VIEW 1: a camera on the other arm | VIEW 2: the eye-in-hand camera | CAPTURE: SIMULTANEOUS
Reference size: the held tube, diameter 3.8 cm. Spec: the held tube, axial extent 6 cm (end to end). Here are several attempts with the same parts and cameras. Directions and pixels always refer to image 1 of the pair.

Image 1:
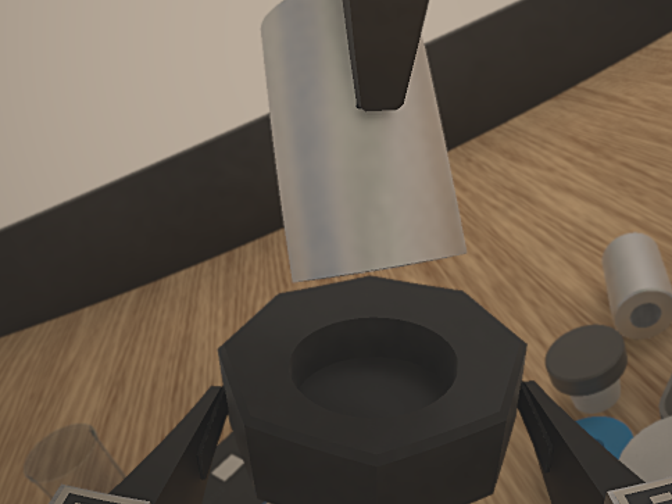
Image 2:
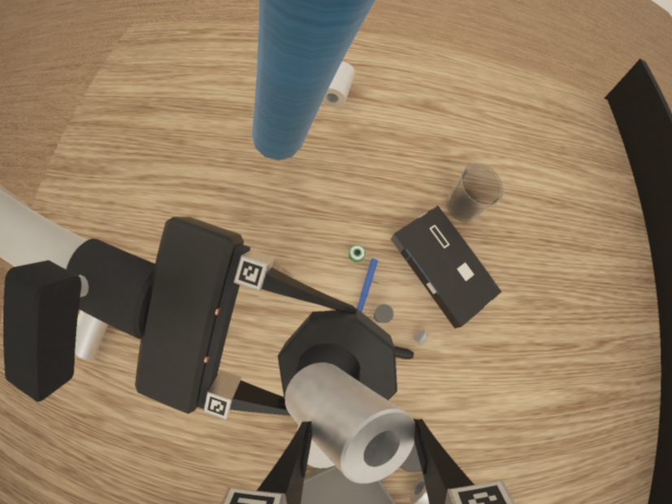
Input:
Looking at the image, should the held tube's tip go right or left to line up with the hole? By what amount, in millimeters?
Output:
left, 1.5 mm
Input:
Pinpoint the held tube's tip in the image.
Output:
(380,269)

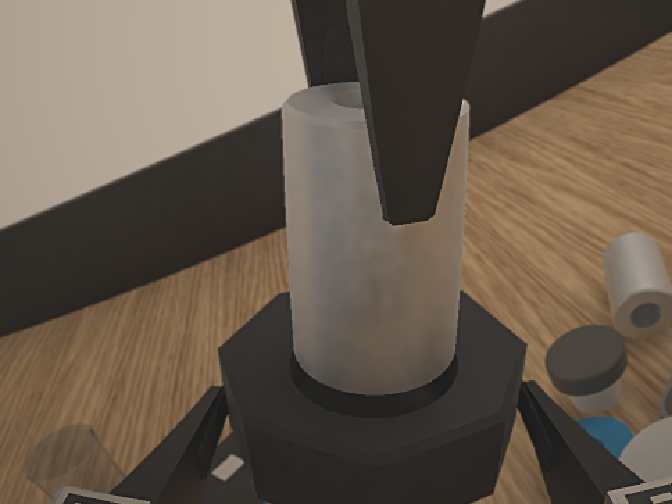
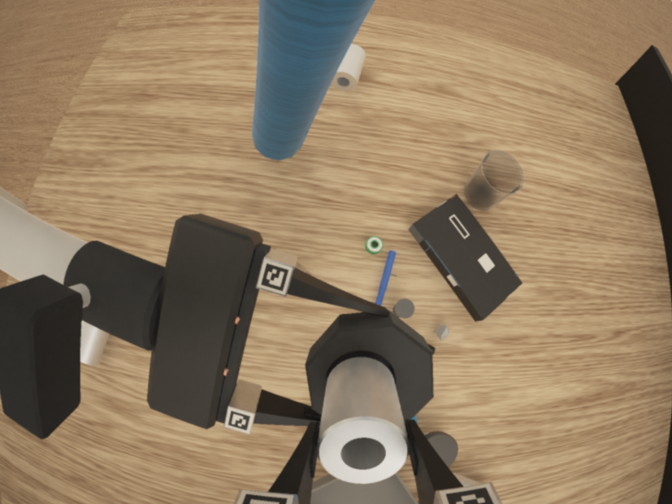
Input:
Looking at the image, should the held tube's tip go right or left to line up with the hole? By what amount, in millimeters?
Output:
left, 0.2 mm
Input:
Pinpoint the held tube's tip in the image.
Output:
(374,343)

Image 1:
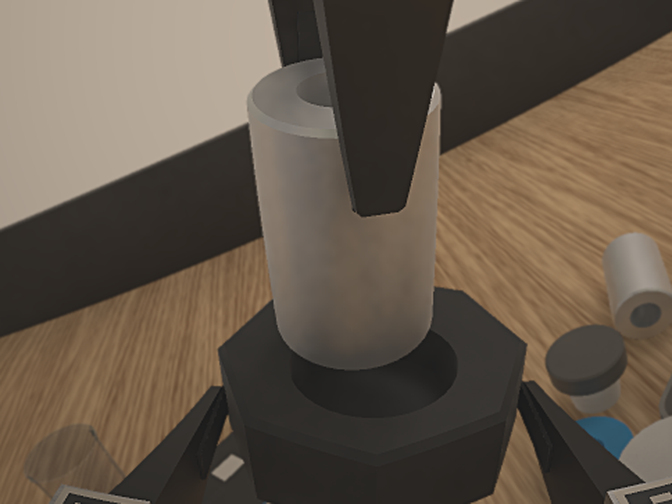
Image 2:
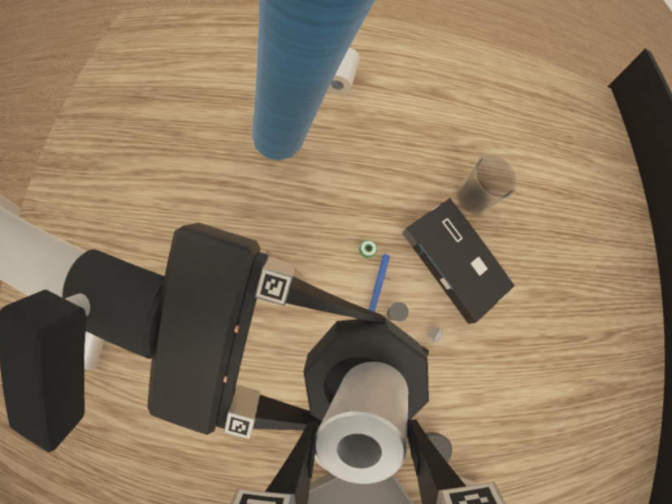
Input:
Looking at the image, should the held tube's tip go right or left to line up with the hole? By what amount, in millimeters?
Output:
right, 4.6 mm
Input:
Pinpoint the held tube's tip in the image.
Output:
(354,312)
